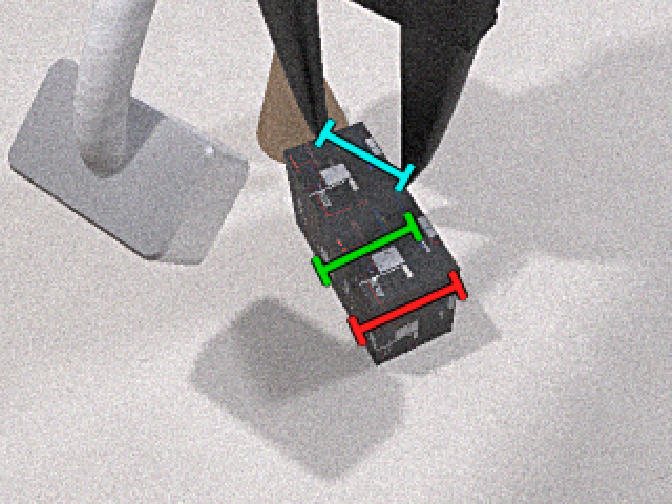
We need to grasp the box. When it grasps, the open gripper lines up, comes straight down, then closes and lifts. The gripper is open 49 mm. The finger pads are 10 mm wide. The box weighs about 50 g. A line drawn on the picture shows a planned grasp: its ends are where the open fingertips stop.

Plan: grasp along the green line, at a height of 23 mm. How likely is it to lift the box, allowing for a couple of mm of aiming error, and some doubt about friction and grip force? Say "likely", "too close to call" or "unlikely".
likely
